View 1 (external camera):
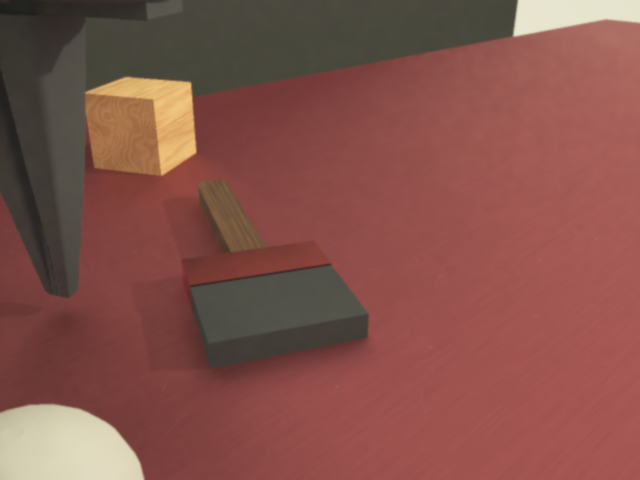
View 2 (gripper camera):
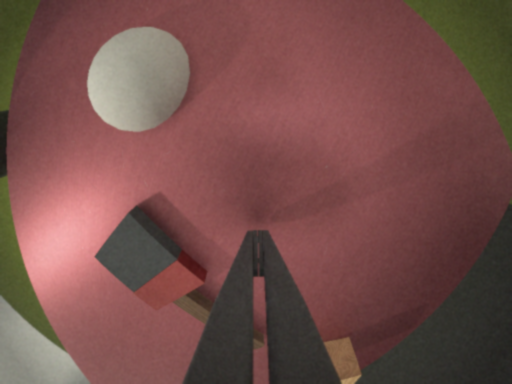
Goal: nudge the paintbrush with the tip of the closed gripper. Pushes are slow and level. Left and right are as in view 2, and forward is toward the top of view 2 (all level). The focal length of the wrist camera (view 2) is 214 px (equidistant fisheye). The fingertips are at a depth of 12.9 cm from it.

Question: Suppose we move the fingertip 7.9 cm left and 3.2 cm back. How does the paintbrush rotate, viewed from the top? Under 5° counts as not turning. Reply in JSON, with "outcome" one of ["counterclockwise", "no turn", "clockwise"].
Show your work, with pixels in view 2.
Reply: The push goes from (257, 233) to (152, 266).
In view 2, it goes mostly left.
The center of mass is at (173, 288).
The push's line passes above the center of mass.
Pushing left, above the center of mass, turns it counterclockwise.
Answer: {"outcome": "counterclockwise"}

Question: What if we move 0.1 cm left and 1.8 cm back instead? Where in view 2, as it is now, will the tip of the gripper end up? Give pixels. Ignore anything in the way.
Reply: (255, 257)

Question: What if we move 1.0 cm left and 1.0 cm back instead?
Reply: (242, 246)

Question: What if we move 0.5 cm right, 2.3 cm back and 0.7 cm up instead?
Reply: (265, 269)
